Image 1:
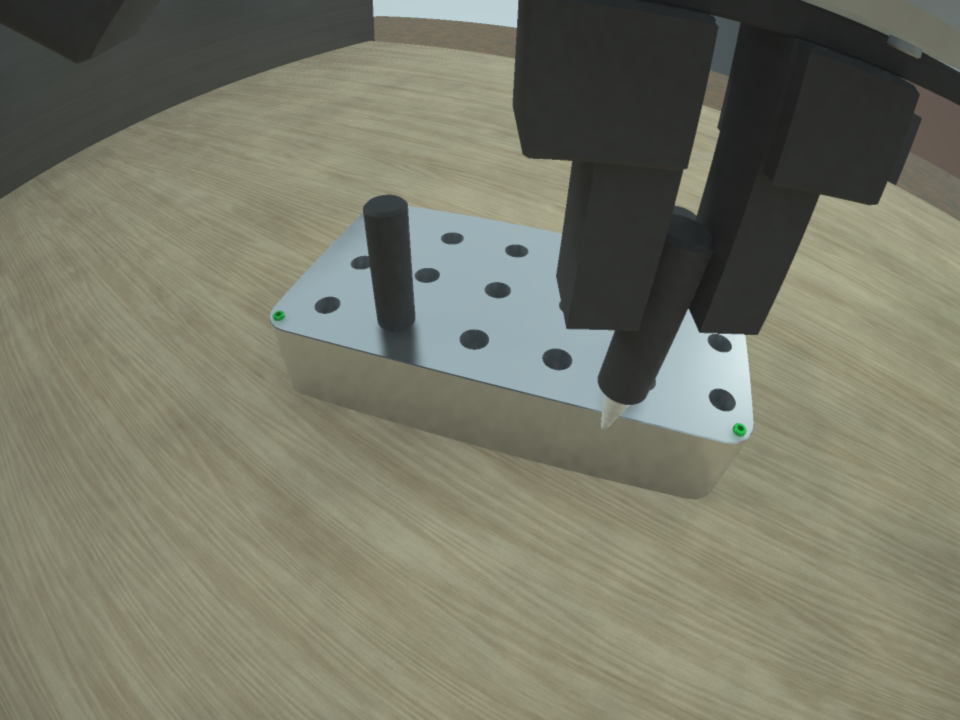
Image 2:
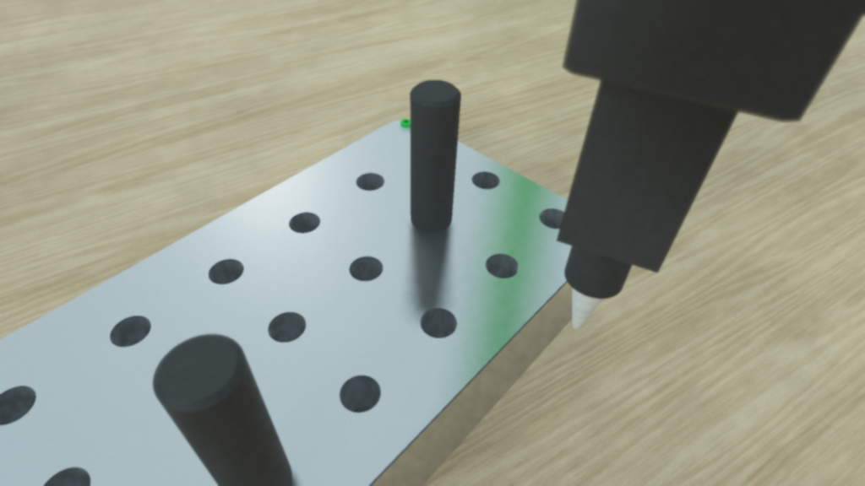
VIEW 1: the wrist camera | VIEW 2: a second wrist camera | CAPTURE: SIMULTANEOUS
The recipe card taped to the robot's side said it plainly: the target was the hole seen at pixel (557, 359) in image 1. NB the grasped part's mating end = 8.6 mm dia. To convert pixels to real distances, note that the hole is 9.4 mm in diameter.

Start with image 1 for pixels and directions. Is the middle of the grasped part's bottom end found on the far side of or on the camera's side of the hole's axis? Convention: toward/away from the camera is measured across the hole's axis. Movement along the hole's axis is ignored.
camera's side
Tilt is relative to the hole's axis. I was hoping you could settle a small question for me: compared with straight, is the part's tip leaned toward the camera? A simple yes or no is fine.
Yes
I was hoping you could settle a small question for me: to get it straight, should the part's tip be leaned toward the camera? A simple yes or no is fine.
No
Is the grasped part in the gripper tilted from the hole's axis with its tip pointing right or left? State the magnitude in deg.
4° left
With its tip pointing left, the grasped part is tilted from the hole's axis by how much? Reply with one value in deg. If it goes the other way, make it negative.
4
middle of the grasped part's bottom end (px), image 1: (604, 427)
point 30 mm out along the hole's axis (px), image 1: (571, 280)
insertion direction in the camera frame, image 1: [-0.03, 0.70, 0.72]
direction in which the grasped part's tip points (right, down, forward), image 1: [-0.10, 0.70, 0.71]
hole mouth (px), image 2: (438, 322)
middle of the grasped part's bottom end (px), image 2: (575, 326)
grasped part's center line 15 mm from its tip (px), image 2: (591, 281)
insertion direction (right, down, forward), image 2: [-0.03, 0.70, 0.72]
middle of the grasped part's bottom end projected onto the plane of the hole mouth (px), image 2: (569, 344)
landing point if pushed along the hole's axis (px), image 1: (598, 444)
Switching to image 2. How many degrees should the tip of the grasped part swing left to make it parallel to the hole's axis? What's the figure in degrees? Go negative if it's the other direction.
0
